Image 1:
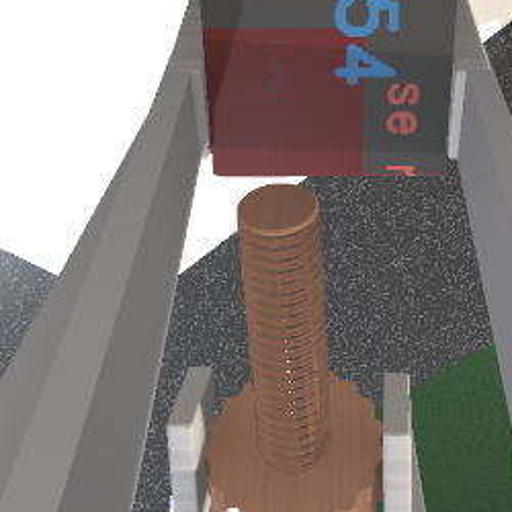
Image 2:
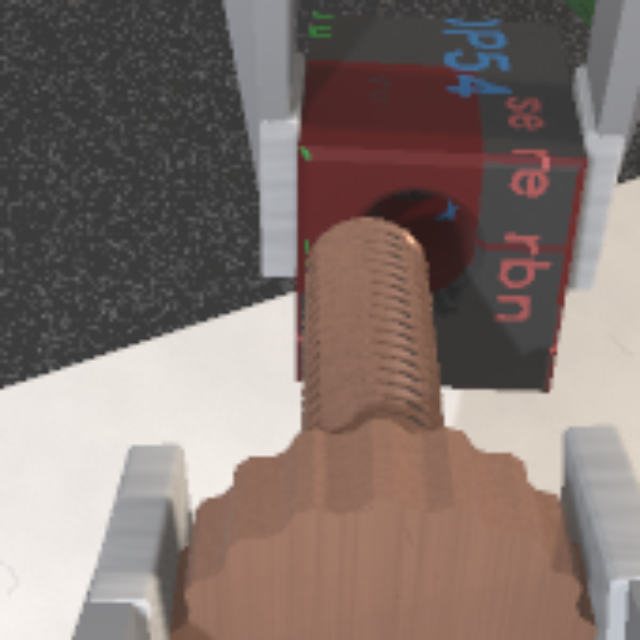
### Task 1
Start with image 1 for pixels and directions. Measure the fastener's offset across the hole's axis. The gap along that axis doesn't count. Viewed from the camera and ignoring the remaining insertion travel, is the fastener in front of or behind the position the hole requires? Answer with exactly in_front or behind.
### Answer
in_front
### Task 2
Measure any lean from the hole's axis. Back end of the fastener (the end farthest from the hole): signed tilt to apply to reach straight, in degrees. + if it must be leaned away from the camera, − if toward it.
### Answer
3°
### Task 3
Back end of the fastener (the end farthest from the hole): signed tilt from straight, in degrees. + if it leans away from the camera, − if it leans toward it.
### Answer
-3°
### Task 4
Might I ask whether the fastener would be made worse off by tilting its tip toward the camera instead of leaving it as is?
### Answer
No
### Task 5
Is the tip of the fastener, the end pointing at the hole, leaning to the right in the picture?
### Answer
No
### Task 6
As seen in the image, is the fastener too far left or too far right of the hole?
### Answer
Too far left
